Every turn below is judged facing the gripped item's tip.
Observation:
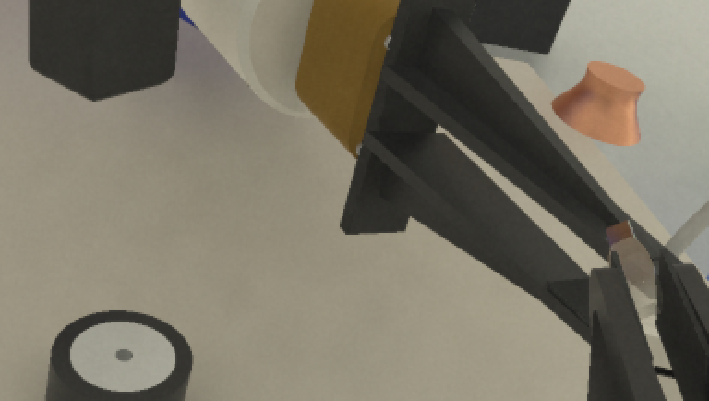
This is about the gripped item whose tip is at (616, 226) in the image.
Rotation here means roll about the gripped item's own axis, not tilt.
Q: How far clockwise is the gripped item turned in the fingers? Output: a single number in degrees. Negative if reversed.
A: +22.1

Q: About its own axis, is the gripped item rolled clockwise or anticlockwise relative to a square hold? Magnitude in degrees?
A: 22.1° clockwise
